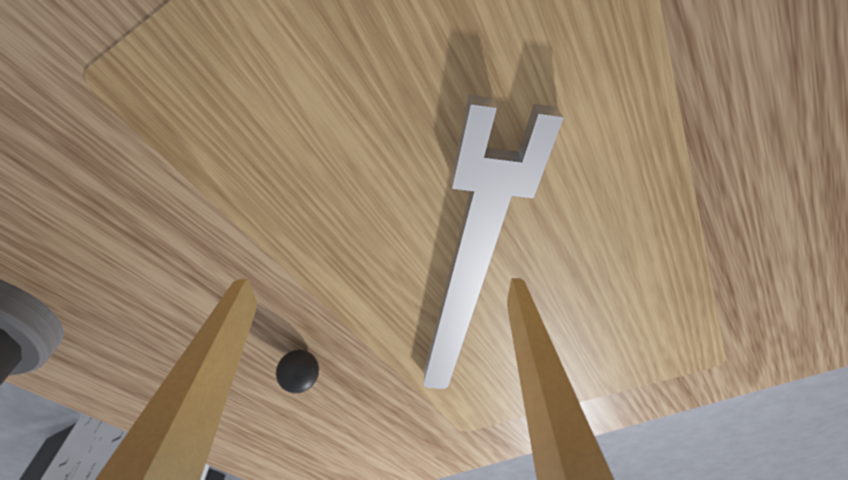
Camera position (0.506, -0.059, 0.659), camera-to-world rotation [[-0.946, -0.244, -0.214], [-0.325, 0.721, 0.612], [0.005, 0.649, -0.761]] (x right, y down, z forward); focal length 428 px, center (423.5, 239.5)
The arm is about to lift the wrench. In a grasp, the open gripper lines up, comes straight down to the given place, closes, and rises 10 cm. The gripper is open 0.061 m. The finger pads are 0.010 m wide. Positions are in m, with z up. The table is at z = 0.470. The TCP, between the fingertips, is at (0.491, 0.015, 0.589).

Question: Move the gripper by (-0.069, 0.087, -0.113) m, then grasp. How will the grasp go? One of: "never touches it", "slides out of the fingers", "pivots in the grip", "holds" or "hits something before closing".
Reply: holds
